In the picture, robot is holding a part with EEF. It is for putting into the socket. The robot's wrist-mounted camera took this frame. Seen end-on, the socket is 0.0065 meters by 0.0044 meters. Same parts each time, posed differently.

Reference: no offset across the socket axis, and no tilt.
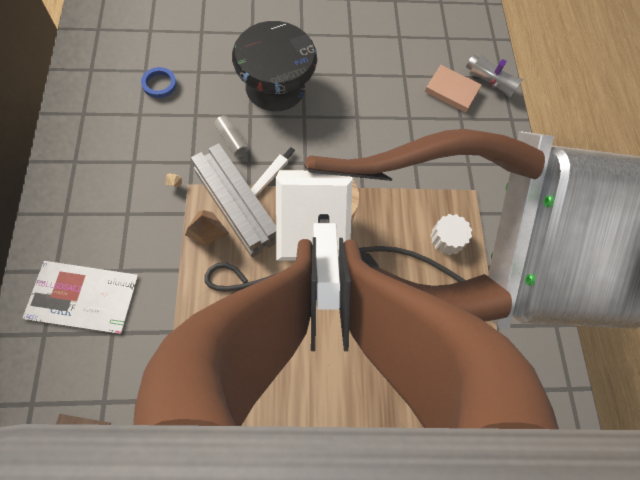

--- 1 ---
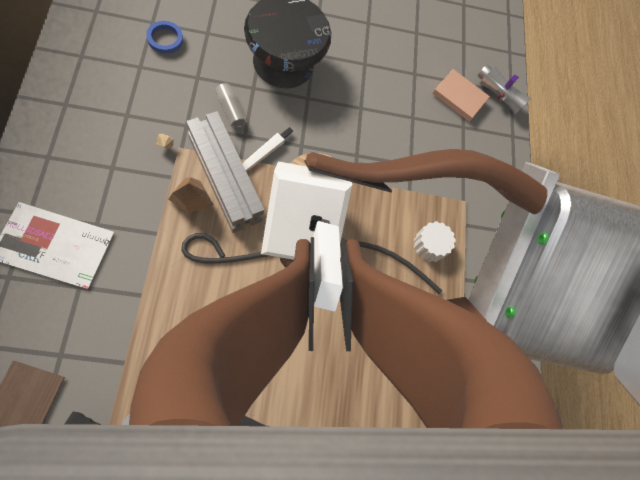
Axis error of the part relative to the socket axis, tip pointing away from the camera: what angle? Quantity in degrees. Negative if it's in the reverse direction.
+3
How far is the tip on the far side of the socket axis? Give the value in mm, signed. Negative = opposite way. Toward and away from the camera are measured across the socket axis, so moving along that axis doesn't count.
+0.7
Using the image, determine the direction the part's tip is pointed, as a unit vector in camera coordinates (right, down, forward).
[-0.01, -0.26, 0.97]

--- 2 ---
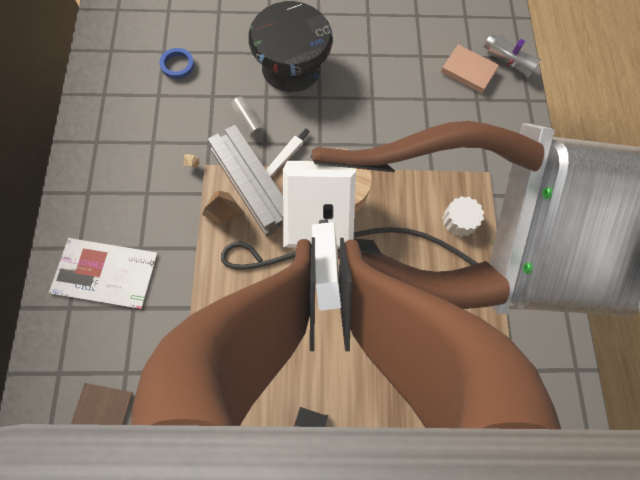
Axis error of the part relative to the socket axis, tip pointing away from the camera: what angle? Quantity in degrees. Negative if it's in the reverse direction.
+3
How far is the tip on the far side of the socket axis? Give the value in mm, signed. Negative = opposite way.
+0.8
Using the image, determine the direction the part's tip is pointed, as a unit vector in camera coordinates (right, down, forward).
[-0.01, -0.26, 0.97]
